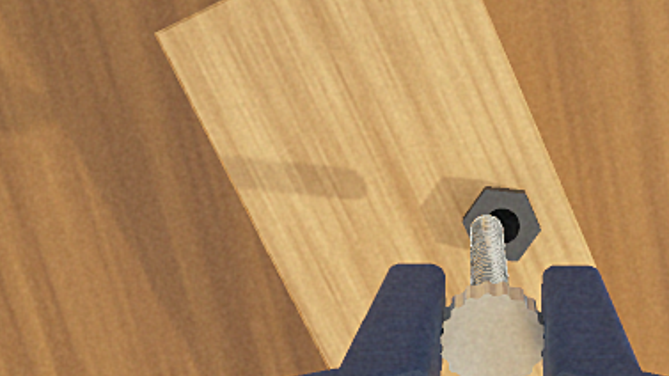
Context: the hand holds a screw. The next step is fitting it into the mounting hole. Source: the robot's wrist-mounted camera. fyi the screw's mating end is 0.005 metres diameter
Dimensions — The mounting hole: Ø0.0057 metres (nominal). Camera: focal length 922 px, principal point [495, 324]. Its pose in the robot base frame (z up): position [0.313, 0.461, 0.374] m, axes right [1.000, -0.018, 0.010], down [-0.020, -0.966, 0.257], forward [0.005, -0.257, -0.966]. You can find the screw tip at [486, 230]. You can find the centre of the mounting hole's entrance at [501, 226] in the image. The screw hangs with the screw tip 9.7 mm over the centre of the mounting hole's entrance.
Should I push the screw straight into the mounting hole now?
Not yet. Tilt the screw's back end 11.7° up in the image, pivoting on its tip. Move the screw 2.4 mm right and 0.9 mm down in the image. Then slide it straight in.
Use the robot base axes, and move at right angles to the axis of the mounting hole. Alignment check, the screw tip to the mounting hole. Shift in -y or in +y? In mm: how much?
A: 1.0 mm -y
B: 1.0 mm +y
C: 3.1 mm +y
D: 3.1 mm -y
A
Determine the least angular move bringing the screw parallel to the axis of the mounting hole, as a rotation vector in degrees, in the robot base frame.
[-12, -1, 0]
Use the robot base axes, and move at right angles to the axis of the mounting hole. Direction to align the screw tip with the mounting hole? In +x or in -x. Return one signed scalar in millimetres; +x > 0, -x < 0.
2.4
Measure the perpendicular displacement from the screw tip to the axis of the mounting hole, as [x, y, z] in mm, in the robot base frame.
[2.4, -1.0, 0.0]
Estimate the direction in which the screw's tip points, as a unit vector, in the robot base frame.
[-0.02, 0.20, -0.98]
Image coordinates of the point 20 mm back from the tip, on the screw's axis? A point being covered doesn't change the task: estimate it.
[489, 286]
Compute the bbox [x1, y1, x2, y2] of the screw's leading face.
[469, 214, 502, 245]
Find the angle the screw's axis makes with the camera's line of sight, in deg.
20.7
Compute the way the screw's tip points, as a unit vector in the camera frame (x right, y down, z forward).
[-0.03, -0.45, 0.89]
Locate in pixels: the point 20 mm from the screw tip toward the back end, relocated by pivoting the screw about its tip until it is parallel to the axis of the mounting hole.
[486, 255]
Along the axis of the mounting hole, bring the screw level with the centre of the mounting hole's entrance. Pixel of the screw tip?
[486, 220]
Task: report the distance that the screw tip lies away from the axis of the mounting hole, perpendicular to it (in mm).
2.6
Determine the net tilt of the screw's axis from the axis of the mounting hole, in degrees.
11.7
